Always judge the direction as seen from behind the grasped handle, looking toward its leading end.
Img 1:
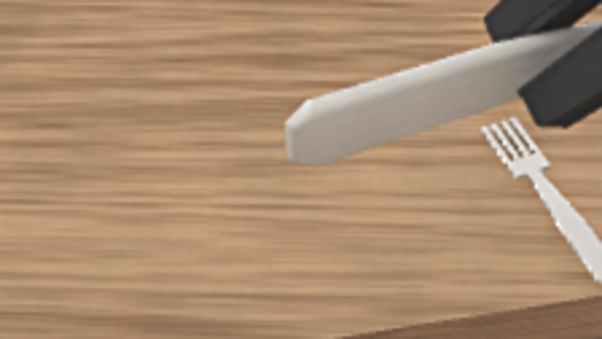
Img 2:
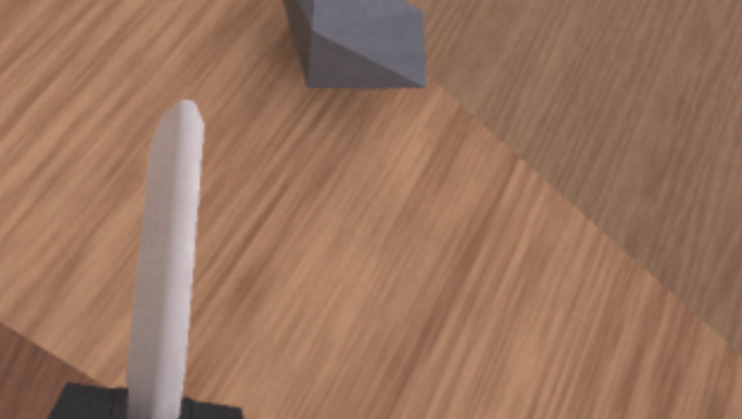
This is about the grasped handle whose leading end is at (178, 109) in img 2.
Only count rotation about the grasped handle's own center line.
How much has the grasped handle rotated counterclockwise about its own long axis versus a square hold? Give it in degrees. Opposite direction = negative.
-23.8
